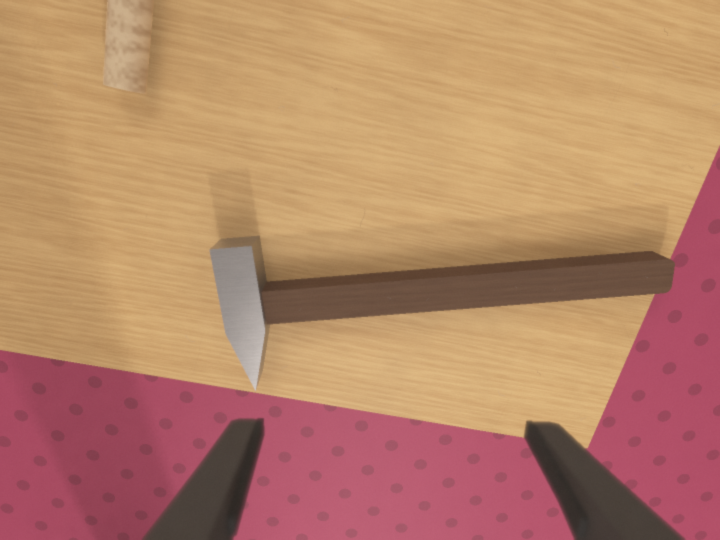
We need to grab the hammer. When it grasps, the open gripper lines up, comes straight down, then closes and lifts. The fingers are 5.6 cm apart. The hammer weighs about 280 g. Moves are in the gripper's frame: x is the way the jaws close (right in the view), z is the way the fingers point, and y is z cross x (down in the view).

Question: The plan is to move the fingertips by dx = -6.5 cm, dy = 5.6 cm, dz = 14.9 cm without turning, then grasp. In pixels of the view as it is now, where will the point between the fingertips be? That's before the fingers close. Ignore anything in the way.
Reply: (251, 339)

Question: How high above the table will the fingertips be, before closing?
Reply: 1.4 cm

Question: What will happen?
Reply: It's held firmly, and lifts cleanly.

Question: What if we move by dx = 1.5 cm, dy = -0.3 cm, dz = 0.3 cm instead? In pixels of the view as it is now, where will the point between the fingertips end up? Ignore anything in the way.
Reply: (462, 407)

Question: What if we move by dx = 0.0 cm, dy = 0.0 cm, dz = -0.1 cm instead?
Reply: (395, 429)

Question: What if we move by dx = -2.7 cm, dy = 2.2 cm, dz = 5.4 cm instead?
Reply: (300, 379)

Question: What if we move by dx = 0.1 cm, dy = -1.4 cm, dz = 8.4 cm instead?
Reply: (380, 255)

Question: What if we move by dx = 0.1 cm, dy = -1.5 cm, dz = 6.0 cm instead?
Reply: (385, 272)

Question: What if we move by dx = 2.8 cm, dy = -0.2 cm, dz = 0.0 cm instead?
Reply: (524, 419)

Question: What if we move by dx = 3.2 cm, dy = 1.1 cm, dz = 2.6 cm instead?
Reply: (501, 400)
